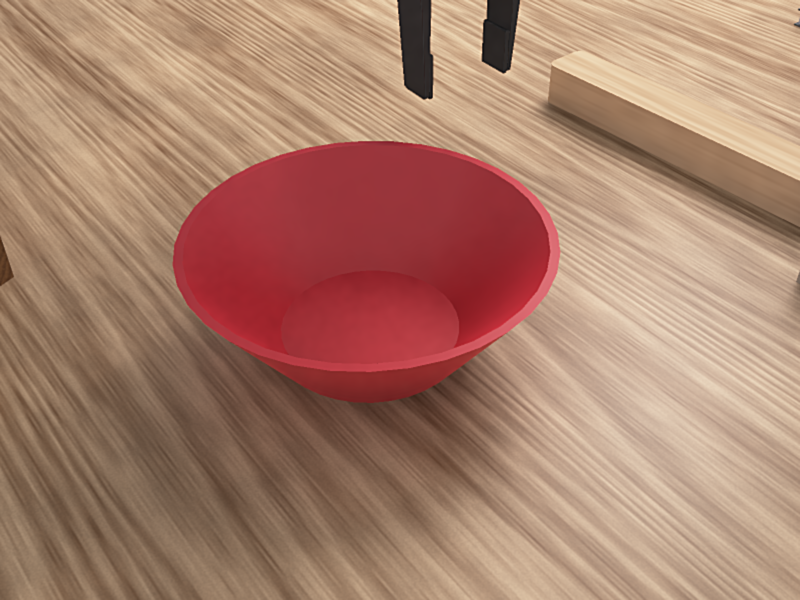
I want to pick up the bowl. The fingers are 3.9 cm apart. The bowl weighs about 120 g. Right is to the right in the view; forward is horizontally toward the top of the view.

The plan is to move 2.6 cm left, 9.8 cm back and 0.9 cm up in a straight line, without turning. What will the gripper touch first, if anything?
Nothing
